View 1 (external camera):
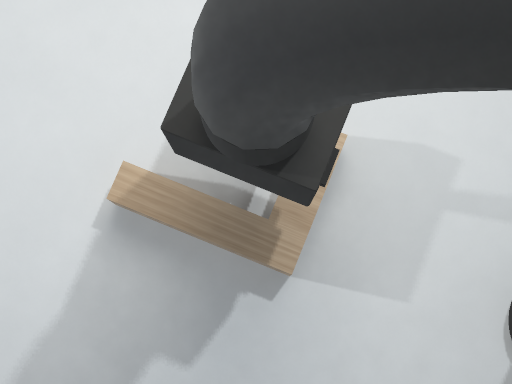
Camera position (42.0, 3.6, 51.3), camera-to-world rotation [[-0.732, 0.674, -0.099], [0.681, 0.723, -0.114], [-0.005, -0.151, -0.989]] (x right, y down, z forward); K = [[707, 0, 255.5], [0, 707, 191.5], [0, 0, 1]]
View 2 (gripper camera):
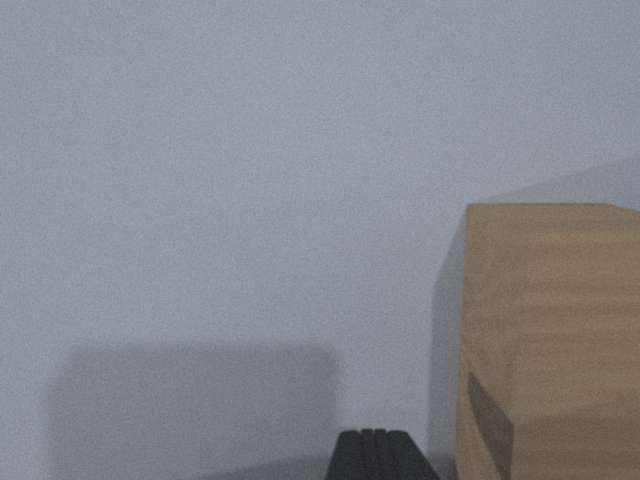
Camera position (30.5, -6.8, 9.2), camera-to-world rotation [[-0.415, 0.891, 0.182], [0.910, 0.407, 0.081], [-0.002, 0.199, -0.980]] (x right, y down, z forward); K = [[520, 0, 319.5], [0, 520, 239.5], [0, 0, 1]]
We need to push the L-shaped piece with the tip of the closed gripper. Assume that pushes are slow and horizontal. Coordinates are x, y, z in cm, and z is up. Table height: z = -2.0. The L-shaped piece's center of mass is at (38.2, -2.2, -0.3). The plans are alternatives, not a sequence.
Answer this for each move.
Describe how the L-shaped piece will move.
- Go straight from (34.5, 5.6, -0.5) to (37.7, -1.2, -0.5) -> It slides along with almost no turn.
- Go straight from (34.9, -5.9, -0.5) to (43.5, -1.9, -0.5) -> It slides, and turns counterclockwise by about 20° (seen from above).
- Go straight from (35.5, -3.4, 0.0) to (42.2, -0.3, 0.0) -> It slides along with almost no turn.
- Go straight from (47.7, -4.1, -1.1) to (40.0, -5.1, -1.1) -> It slides, and turns clockwise by about 15° (seen from above).
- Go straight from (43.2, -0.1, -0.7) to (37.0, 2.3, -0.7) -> It slides, and turns counterclockwise by about 15° (seen from above).
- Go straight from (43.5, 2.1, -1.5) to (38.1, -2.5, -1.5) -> It slides along with almost no turn.
